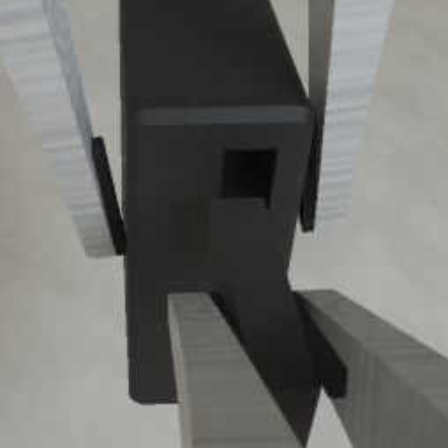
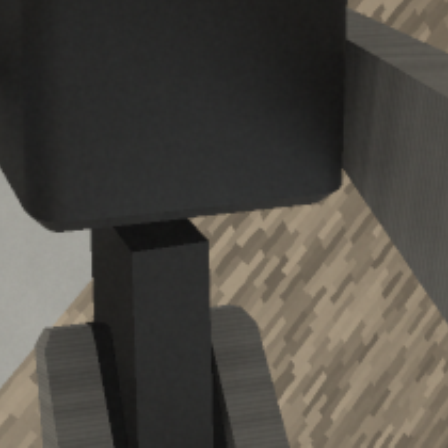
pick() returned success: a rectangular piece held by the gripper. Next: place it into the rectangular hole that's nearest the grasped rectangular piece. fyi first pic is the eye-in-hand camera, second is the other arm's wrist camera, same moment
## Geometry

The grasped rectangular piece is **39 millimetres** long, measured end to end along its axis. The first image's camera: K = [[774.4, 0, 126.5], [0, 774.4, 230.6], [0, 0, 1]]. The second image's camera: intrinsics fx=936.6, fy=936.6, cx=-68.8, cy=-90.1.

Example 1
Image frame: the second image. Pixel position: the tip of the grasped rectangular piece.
[145, 216]

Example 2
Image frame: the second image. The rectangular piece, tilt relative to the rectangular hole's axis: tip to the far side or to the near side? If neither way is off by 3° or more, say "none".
none

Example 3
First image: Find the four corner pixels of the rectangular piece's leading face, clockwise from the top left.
[211, 199], [263, 197], [254, 259], [205, 261]

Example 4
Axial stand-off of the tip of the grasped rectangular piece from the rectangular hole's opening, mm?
8.0 mm

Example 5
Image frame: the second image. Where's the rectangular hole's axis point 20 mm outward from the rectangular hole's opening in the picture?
[184, 329]

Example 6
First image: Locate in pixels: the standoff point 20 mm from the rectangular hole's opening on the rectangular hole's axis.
[265, 262]

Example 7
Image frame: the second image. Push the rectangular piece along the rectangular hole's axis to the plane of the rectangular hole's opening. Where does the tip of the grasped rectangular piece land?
[145, 149]

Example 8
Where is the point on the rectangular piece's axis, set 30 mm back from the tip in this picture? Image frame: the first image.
[268, 370]

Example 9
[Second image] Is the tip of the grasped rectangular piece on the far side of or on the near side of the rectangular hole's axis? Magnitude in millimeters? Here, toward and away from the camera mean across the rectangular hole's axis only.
Far side, 2.3 mm

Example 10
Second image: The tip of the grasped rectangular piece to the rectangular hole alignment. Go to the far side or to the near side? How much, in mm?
Near side, 2.3 mm

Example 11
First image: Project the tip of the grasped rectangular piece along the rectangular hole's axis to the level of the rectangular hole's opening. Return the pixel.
[227, 200]

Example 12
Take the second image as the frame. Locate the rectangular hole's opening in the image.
[185, 159]

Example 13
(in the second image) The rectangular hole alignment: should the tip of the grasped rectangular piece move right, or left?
Right

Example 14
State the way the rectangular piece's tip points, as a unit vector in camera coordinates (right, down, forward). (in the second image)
[-0.06, -0.99, -0.15]

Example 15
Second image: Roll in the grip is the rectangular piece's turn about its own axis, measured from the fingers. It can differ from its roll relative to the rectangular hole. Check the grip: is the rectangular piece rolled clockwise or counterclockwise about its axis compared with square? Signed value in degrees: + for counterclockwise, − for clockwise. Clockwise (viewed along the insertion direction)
0

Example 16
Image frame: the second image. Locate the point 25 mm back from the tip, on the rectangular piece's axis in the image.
[151, 414]

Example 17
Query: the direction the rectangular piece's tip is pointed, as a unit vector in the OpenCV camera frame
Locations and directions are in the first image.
[-0.06, -0.66, 0.75]

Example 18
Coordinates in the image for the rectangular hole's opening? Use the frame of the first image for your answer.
[247, 183]

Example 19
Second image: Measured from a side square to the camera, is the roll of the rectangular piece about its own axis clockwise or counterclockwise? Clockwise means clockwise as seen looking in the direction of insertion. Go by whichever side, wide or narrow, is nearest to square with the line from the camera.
Clockwise

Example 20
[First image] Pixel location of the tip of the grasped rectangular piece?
[233, 230]

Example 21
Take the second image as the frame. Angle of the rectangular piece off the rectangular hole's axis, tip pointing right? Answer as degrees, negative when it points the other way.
-1
